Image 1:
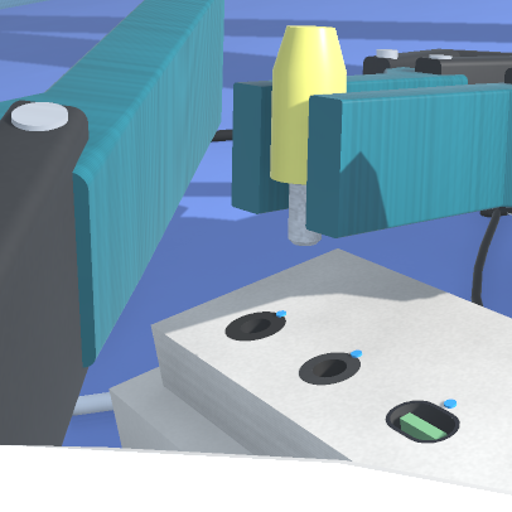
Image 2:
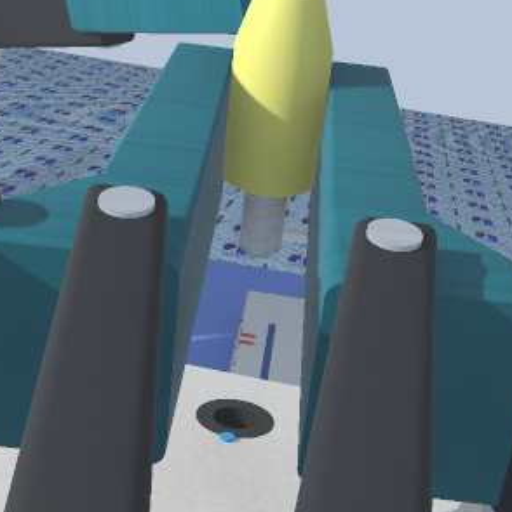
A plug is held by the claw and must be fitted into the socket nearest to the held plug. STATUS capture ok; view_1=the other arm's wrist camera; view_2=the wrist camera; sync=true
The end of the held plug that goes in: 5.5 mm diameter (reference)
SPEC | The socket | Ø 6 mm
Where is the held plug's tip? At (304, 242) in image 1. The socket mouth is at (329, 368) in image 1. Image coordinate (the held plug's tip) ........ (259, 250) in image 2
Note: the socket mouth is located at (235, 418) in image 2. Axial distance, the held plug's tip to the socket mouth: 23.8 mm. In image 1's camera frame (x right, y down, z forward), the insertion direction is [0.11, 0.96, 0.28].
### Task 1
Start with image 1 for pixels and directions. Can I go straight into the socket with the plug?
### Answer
Not yet. Tilt the plug's rear end 10.0° to the left and 6.1° toward the viewer, pivoting on its leading end. Move the plug 1.0 mm to the right and 0.9 mm away from the viewer. Then guide it straight in.
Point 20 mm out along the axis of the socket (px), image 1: (313, 261)
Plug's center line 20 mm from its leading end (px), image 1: (308, 122)
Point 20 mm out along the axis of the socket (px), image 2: (255, 281)
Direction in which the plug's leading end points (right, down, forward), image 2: [-0.11, 0.89, 0.45]
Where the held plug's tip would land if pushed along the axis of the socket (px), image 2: (235, 413)
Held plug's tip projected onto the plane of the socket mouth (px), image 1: (324, 371)
